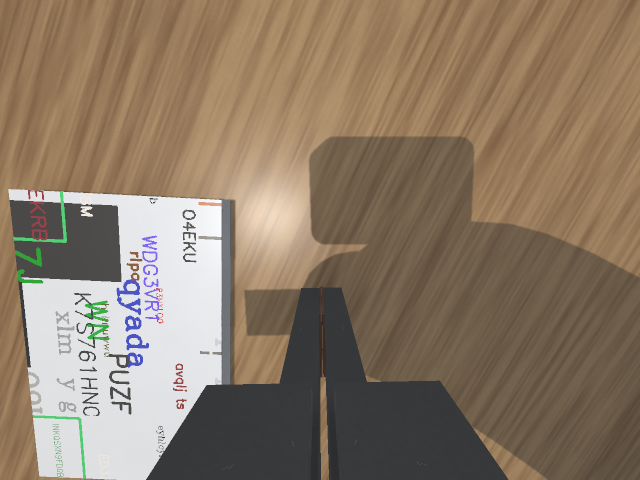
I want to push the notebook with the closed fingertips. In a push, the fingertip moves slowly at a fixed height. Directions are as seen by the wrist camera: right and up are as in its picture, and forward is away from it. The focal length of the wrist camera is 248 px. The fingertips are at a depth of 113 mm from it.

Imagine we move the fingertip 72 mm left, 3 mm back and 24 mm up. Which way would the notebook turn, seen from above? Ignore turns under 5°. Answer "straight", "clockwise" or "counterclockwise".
counterclockwise
